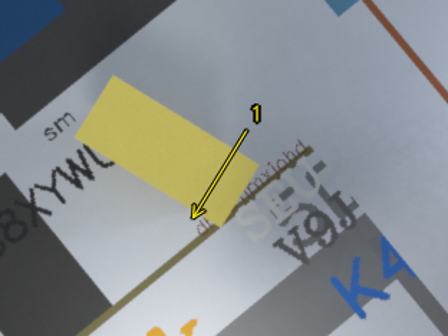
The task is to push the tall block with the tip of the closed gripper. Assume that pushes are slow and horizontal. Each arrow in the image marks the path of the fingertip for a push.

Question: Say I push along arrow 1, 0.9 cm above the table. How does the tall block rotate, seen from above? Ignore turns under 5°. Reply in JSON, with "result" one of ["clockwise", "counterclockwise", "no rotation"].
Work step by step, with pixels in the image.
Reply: The push goes from [246, 130] to [193, 217].
In the image, it goes mostly down.
The center of mass is at [163, 155].
The push's line passes right of the center of mass.
Pushing down, right of the center of mass, turns it clockwise.
Answer: {"result": "clockwise"}
